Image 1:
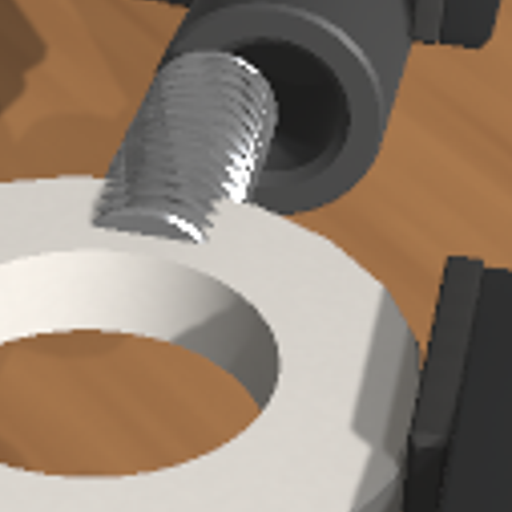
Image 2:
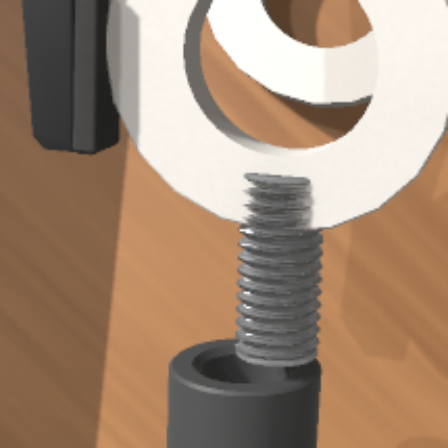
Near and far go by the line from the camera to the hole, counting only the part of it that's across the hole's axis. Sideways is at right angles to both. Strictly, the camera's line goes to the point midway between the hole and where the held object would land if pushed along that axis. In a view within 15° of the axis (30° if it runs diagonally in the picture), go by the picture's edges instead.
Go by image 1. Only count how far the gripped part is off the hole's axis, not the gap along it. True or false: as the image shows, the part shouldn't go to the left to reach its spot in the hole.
True
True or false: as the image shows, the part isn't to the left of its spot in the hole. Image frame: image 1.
False
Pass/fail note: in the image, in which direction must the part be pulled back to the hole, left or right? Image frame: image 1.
Right
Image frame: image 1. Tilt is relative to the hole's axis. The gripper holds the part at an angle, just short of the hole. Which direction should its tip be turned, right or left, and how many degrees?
Right, 2 degrees
